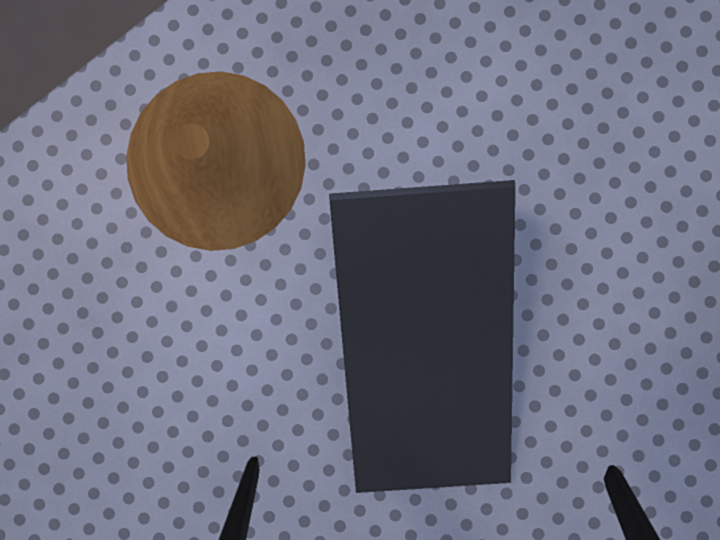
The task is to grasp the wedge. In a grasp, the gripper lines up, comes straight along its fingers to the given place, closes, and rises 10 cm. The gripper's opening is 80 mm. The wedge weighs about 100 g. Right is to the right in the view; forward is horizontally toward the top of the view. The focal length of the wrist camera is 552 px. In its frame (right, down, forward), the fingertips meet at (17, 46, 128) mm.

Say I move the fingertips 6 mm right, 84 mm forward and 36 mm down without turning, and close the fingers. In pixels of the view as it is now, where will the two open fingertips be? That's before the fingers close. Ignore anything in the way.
(302, 144) and (570, 148)

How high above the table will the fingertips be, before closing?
36 mm

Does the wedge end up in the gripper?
No
